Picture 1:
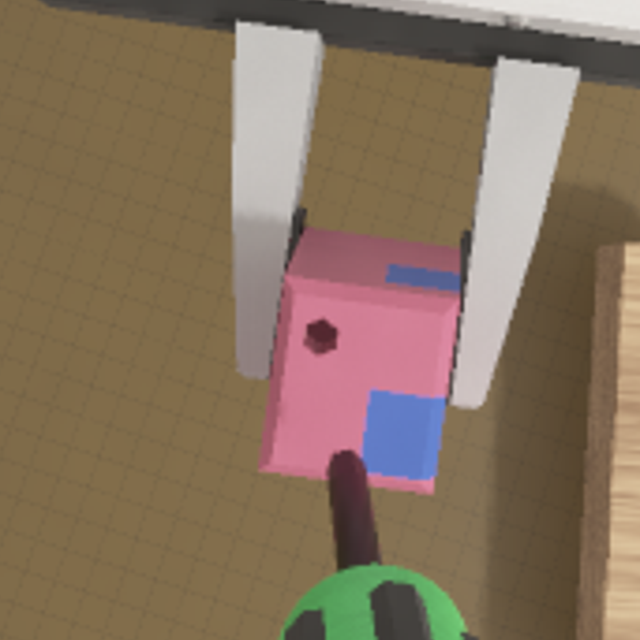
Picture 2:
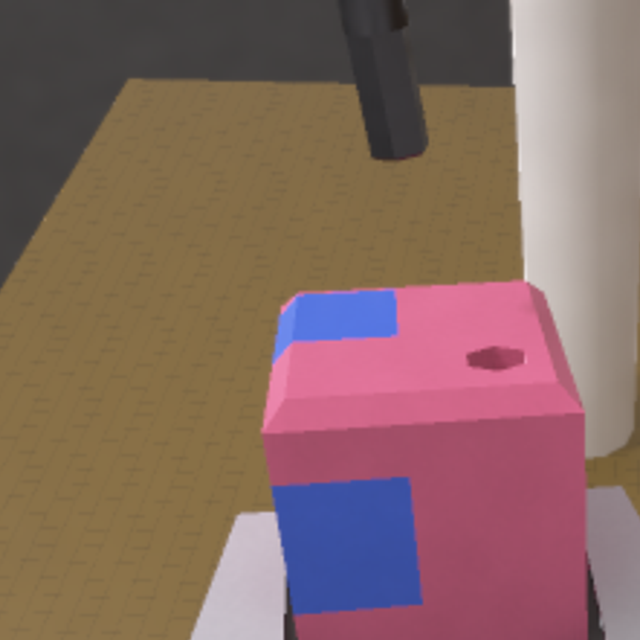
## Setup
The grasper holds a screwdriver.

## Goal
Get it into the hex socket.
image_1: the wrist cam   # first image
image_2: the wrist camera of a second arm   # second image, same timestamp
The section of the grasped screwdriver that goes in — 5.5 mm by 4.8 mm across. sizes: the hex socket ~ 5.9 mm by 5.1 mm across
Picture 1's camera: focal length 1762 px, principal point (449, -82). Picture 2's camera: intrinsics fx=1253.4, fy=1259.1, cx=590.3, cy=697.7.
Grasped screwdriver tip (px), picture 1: (345, 466)
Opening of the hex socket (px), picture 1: (320, 337)
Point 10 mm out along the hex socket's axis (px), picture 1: (315, 355)
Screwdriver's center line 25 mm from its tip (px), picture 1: (355, 532)
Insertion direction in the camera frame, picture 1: [0.00, -0.03, 1.00]
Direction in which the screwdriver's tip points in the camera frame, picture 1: [-0.11, -0.03, 0.99]
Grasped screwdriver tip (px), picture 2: (401, 153)
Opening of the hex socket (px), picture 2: (496, 358)
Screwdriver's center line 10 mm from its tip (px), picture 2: (376, 28)
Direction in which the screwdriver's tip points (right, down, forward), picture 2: [0.11, 0.78, 0.62]
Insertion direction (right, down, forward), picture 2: [0.01, 0.80, 0.60]
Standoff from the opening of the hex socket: 13.7 mm
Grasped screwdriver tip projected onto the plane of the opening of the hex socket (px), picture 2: (415, 307)
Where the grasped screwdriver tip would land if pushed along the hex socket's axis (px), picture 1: (351, 435)
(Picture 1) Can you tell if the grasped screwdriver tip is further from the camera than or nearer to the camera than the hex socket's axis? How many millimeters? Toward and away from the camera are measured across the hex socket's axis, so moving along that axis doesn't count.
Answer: 13.4 mm further
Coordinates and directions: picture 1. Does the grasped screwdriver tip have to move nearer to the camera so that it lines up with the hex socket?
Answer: Yes
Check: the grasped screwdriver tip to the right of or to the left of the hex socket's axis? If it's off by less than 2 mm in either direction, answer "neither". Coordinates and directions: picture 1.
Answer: Right
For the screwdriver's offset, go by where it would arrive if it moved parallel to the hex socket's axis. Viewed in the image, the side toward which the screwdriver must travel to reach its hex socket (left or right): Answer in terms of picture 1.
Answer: Left
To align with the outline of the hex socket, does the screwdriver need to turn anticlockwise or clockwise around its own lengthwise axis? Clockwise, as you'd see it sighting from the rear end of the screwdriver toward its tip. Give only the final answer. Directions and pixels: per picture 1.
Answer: Anticlockwise
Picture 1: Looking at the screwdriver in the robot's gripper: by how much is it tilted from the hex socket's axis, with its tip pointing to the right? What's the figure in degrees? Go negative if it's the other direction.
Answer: -6
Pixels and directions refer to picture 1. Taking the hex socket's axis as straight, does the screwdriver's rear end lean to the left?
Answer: No
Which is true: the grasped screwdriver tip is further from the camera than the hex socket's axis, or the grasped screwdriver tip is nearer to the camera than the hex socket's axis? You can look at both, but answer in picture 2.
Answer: Further
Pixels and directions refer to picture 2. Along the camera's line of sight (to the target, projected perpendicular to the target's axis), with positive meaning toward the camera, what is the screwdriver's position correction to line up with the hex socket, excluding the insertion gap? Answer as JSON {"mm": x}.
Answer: {"mm": 13.8}
